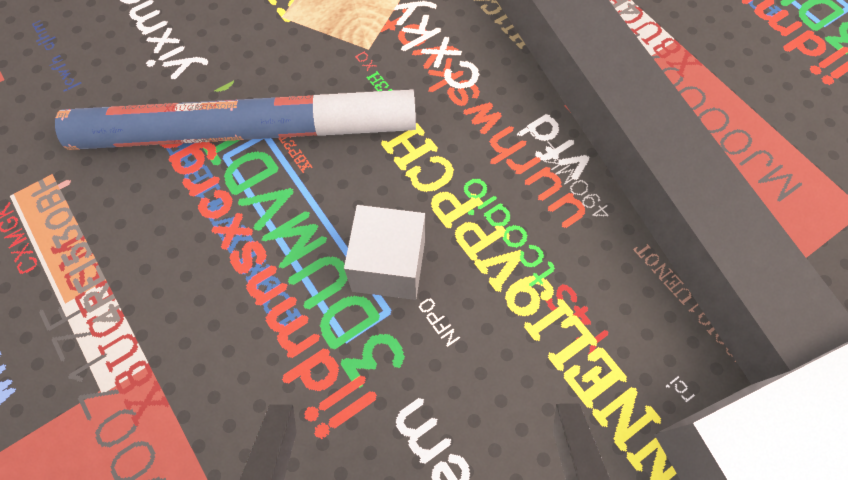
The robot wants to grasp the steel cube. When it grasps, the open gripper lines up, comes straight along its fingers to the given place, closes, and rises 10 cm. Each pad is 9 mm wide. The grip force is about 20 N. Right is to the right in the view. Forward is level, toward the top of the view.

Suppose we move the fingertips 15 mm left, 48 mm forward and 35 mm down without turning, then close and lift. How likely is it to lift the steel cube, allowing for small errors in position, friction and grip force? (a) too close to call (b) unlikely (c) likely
b
